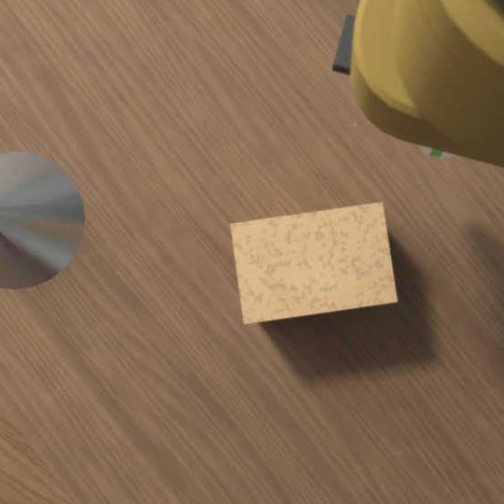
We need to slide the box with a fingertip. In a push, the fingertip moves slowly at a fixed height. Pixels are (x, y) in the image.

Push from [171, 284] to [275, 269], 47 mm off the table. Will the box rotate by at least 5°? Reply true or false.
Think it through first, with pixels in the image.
In the image, it goes mostly right.
The center of mass is at [315, 265].
The push's line passes through the center of mass.
Pushing right, through the center of mass, slides it with almost no turn.
Answer: false
